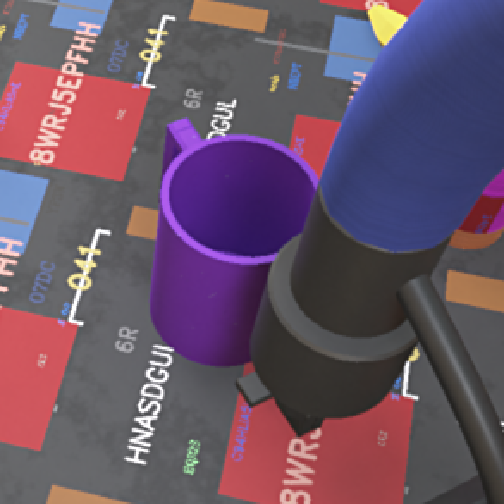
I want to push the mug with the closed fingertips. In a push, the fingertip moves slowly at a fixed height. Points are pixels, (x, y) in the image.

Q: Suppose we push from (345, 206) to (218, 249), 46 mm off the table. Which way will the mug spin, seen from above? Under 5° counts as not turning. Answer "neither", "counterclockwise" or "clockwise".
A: neither
